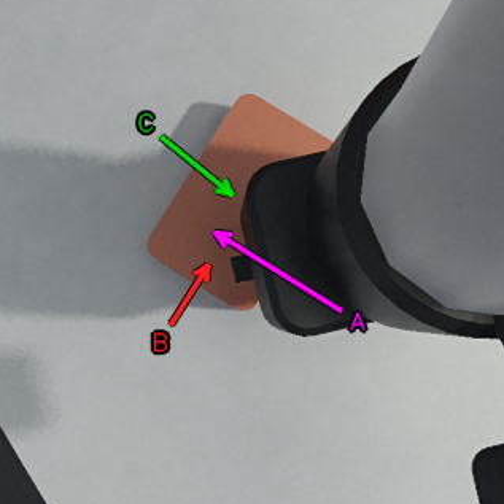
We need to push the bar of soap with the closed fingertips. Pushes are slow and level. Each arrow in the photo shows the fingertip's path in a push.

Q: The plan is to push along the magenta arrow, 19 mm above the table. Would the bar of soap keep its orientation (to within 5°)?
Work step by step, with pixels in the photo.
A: The push goes from [340, 310] to [216, 233].
In the photo, it goes mostly left.
The center of mass is at [245, 204].
The push's line passes below the center of mass.
Pushing left, below the center of mass, turns it clockwise.
Answer: No.
